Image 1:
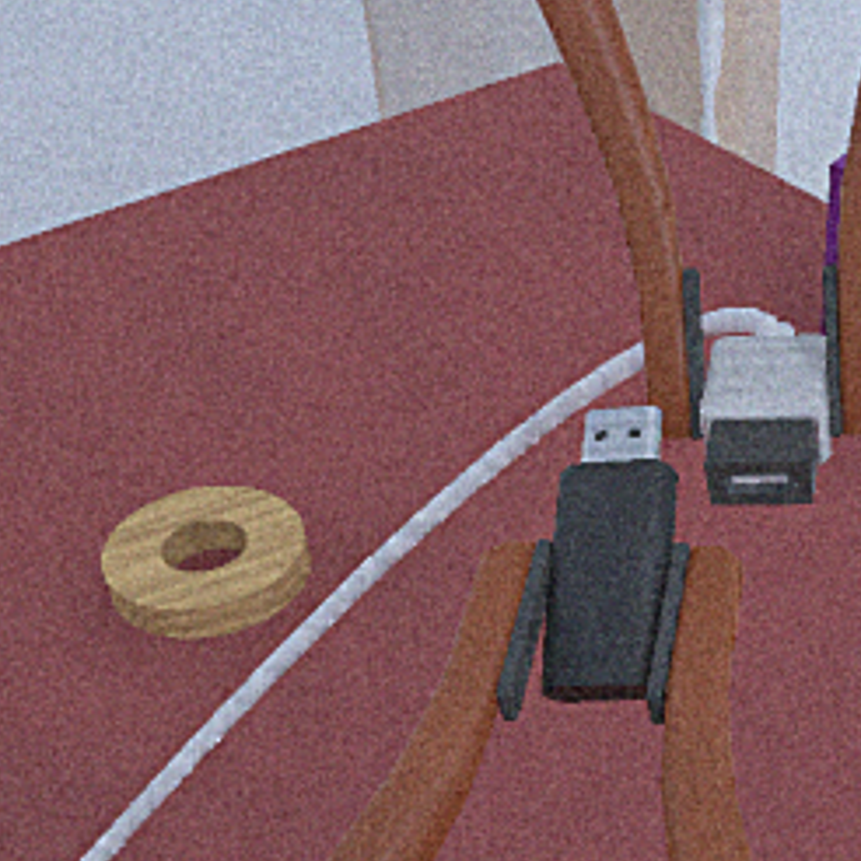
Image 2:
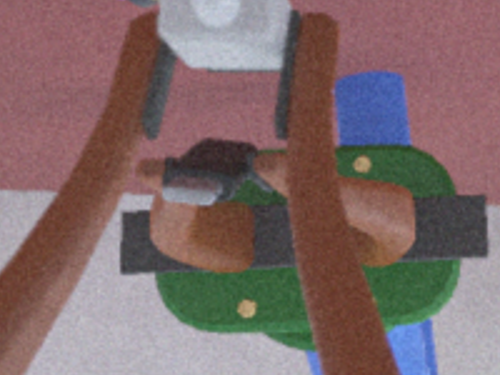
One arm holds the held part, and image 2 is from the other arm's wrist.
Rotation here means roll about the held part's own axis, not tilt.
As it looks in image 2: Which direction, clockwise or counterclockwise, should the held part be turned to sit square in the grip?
Counterclockwise
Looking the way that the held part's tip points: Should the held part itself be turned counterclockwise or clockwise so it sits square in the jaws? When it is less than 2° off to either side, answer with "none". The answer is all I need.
Clockwise
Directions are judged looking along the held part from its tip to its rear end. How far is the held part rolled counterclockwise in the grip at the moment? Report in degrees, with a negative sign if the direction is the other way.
-9
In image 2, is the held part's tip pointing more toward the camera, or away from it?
Toward
